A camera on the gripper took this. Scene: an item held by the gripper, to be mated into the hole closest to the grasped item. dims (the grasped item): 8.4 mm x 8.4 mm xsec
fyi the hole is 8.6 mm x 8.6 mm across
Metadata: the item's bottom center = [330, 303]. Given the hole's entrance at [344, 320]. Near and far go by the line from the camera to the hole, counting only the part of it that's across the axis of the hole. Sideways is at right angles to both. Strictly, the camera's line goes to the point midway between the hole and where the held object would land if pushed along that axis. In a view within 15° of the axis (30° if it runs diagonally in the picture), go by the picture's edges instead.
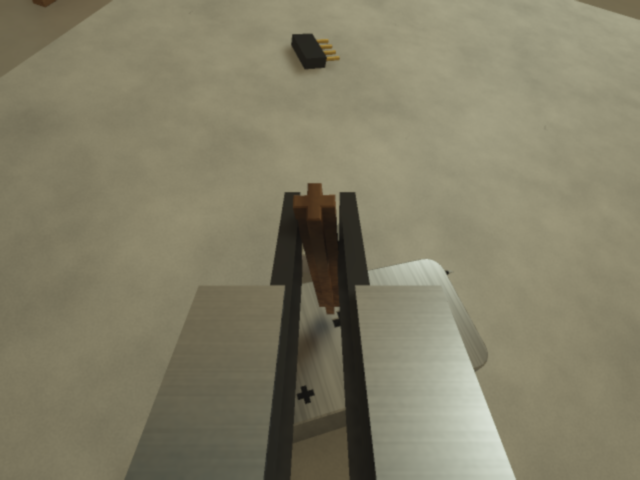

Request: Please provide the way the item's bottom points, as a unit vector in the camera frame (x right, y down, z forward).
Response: [0.06, 0.39, 0.92]

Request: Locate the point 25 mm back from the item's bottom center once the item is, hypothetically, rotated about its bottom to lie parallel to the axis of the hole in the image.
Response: [344, 268]

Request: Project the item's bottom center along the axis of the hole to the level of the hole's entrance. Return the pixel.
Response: [326, 313]

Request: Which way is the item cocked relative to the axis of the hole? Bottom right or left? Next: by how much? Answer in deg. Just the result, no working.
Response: 7° right

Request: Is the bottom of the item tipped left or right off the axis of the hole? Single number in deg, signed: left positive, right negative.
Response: -7

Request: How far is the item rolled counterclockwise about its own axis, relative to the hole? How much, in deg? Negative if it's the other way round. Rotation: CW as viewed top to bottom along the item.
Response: -18

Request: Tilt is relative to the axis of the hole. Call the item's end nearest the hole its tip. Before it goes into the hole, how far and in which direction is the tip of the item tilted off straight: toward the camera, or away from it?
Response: 16° away from the camera
